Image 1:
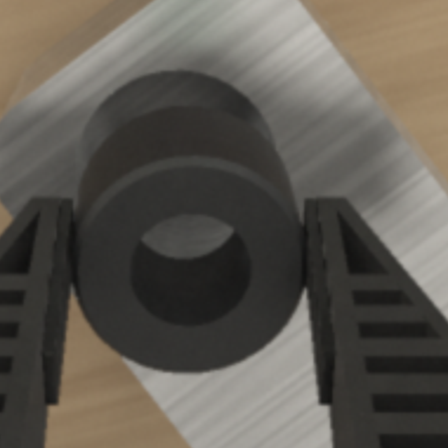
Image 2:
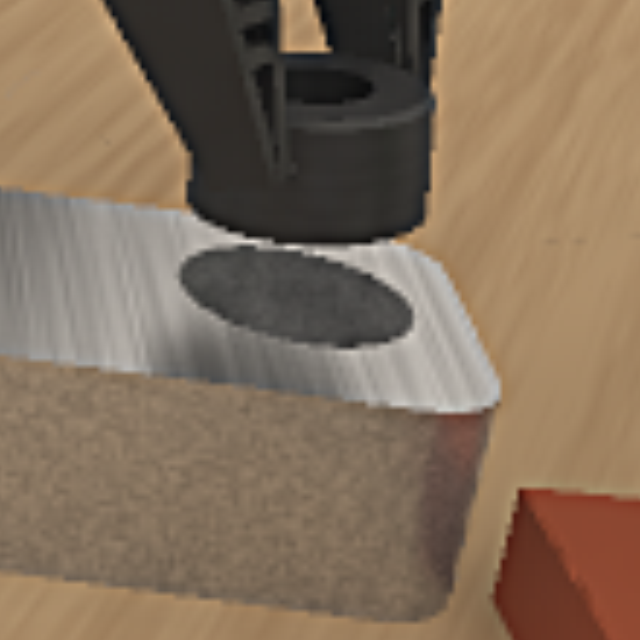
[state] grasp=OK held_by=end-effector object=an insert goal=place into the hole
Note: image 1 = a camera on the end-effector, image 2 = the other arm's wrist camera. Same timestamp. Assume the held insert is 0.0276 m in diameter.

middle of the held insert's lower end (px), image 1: x=185, y=207
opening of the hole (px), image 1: x=177, y=170
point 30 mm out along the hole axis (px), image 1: x=174, y=262
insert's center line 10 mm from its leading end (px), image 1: x=188, y=249
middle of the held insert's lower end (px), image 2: x=306, y=204
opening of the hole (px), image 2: x=295, y=294
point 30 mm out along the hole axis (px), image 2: x=346, y=60
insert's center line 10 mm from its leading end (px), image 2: x=310, y=123
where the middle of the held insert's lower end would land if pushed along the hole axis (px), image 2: x=286, y=295
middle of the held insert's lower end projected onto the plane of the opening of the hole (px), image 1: x=185, y=175
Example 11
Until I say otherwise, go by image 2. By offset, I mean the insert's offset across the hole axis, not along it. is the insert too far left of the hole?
yes
